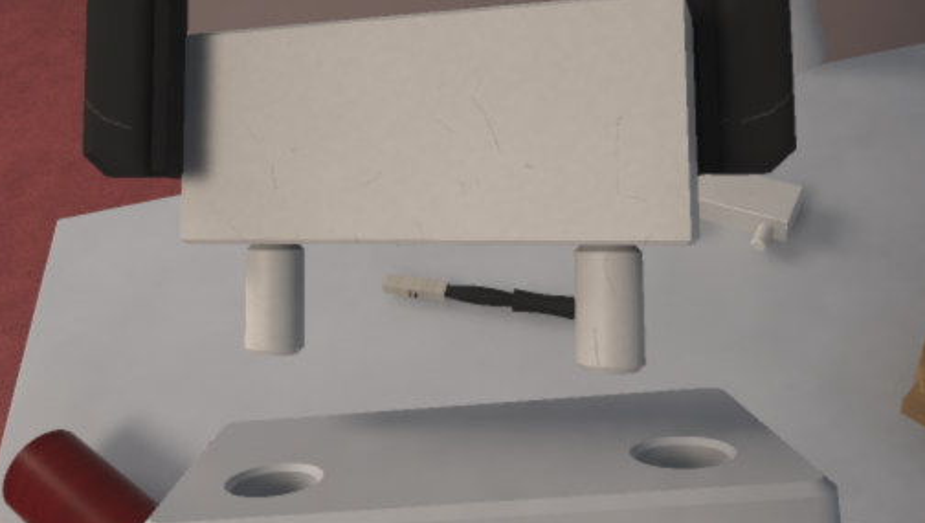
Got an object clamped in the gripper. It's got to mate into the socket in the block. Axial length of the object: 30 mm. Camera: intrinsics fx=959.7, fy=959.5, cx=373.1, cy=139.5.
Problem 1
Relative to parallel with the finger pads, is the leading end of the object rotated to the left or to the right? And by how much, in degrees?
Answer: 0 deg
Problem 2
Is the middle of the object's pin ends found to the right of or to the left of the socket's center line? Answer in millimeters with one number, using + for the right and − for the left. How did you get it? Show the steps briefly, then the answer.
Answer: Leading end at [431, 361], socket at [474, 465]
Gap along the axis ≈ 5.8 mm
Pushed straight in, it lands at [437, 426]
Its miss has a component of 33.4 px to the left
Scale that way ≈ 12.05 px/mm
Offset = 33.4 / 12.05 = 2.8 mm
Answer: -2.8
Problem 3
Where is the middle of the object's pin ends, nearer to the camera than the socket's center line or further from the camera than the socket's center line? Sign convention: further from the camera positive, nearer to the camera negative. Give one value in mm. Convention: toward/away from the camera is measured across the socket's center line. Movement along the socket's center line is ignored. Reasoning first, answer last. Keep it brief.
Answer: Leading end at [431, 361], socket at [474, 465]
Gap along the axis ≈ 5.8 mm
Pushed straight in, it lands at [437, 426]
Its miss has a component of 41.7 px further from the camera
Scale that way ≈ 3.62 px/mm
Offset = 41.7 / 3.62 = 11.5 mm
Answer: +11.5
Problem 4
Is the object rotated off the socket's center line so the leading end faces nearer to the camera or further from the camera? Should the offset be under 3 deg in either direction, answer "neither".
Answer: nearer
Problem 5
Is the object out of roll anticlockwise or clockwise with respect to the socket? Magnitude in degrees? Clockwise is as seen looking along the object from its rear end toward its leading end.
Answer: clockwise, 17 deg
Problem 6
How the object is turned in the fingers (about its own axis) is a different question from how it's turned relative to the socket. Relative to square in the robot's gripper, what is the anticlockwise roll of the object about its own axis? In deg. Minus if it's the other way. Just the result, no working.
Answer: -17
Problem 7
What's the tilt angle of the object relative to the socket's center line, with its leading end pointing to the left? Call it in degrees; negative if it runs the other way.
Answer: +5
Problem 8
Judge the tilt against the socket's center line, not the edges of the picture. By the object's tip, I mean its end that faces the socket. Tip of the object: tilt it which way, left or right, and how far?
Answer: 5° to the right
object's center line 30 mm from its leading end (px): [429, 30]
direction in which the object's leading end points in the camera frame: [0.00, 1.00, -0.10]
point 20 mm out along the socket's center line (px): [450, 207]
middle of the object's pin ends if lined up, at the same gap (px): [467, 390]
